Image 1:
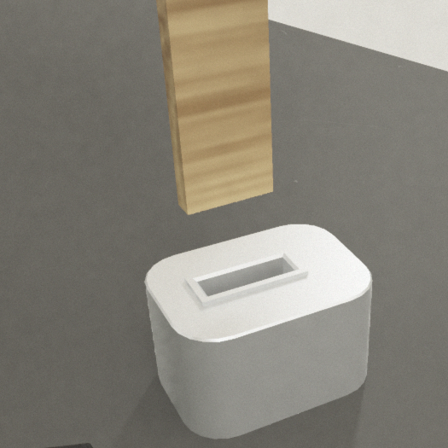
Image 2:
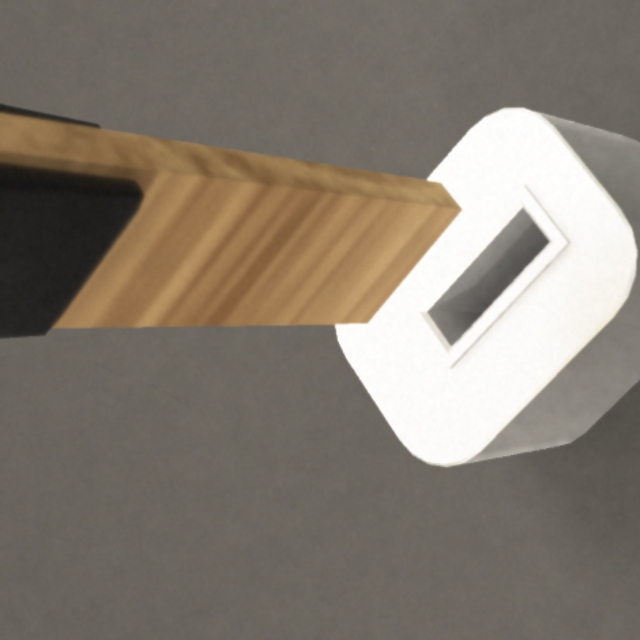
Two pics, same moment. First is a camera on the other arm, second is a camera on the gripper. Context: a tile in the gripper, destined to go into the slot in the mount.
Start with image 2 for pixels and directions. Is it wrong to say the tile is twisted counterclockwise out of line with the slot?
No
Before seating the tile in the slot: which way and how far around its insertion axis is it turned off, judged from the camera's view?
counterclockwise 2.2°
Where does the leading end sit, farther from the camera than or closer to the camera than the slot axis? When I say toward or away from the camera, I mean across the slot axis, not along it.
Closer
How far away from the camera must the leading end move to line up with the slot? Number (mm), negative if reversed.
3
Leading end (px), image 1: [226, 198]
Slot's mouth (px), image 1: [246, 273]
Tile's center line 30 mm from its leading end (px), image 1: [217, 60]
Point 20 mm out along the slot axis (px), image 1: [242, 197]
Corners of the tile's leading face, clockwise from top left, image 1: [178, 205], [262, 182], [273, 192], [187, 215]
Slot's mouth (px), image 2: [483, 277]
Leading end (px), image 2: [405, 254]
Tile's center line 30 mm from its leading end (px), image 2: [214, 241]
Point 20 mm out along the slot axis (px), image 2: [390, 273]
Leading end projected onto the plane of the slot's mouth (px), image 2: [500, 260]
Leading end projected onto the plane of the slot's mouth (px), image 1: [231, 277]
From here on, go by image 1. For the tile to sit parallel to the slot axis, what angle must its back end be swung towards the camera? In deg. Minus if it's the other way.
0.0
